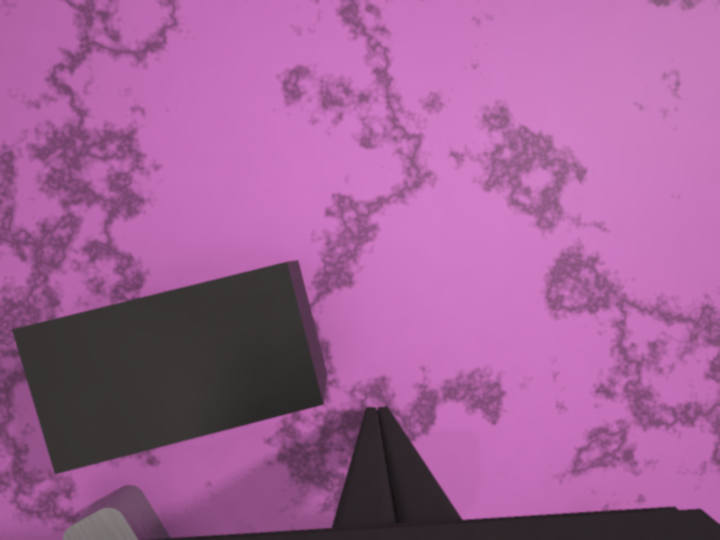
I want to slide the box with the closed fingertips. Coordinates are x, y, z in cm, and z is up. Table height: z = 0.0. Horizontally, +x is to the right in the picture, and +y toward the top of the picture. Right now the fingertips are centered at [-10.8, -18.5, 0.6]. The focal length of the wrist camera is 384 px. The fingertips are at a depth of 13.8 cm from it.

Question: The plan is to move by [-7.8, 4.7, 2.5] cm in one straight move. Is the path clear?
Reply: No.

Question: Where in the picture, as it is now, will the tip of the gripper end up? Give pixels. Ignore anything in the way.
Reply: [108, 300]

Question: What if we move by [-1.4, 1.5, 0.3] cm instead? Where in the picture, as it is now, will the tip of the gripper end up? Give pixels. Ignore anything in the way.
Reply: [337, 383]
